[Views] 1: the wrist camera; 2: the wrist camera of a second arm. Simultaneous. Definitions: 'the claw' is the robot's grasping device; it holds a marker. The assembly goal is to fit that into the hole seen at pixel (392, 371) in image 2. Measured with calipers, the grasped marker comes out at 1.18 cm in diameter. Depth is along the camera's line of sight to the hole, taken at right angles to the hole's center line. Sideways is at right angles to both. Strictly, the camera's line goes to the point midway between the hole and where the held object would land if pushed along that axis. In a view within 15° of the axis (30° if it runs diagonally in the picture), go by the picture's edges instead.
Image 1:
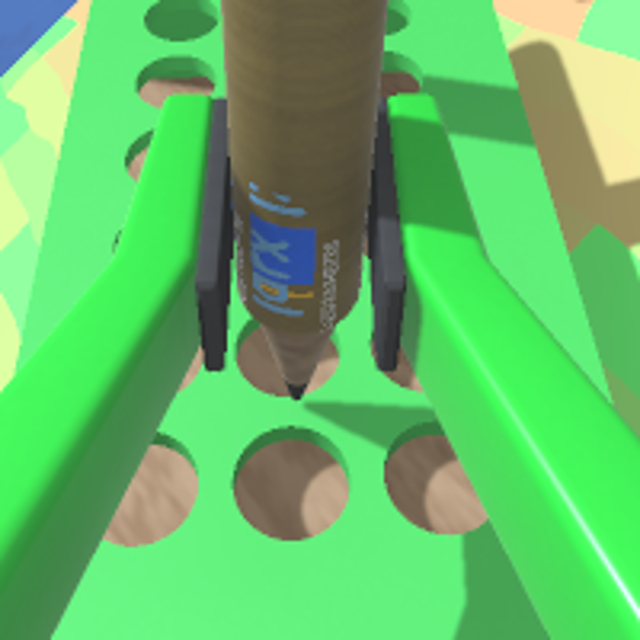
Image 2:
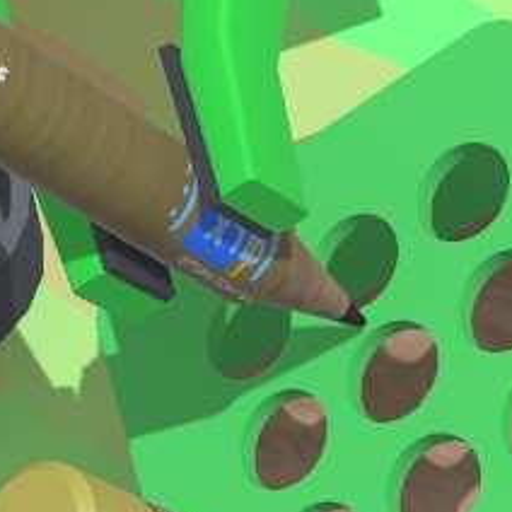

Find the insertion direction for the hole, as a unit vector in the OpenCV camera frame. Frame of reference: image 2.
[0.52, 0.31, 0.80]
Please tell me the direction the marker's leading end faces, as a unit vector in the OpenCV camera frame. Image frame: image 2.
[0.54, 0.32, 0.78]
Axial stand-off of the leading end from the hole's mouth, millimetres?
1.4 mm
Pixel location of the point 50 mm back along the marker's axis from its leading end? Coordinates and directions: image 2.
(82, 146)
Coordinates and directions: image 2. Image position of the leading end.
(362, 322)
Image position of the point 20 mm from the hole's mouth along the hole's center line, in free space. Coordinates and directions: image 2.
(293, 310)
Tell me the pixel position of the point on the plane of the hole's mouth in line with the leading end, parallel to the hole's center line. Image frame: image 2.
(369, 326)
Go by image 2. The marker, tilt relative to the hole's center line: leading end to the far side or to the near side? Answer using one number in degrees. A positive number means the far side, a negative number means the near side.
-1.4
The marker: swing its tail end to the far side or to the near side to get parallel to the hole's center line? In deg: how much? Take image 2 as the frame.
near side, 1.4 deg
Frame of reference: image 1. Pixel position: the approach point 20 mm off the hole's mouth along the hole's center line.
(285, 240)
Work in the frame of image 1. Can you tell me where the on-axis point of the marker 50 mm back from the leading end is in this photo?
(303, 55)
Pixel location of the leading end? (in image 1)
(296, 396)
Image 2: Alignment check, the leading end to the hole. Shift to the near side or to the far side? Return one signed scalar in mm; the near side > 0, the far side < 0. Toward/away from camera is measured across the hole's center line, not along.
6.3
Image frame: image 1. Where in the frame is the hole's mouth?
(287, 349)
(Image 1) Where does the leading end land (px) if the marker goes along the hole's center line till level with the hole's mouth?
(296, 402)
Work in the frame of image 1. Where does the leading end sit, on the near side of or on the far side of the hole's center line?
near side
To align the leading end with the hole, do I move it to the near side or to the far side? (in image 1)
far side
